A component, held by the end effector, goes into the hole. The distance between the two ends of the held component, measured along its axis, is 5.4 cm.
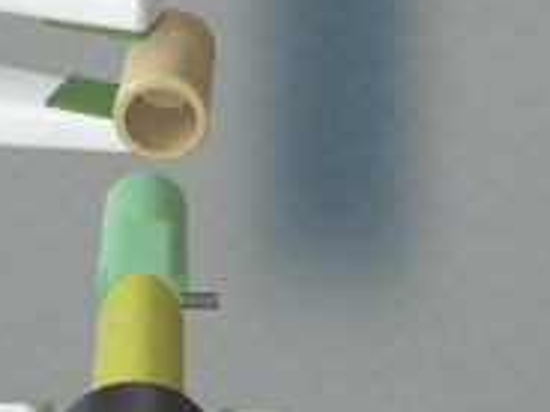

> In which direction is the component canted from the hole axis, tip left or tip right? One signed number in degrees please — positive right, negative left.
-4

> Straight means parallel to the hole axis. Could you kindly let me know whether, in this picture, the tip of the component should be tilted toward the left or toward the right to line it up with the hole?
The tip should be tilted toward the right.
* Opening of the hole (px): (160, 120)
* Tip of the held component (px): (146, 205)
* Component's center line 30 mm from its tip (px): (138, 378)
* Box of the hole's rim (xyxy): [124, 87, 197, 152]
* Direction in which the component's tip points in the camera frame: [0.00, -0.35, 0.94]
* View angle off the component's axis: 32°
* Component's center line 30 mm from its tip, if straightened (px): (116, 376)
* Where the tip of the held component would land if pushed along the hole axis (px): (160, 120)
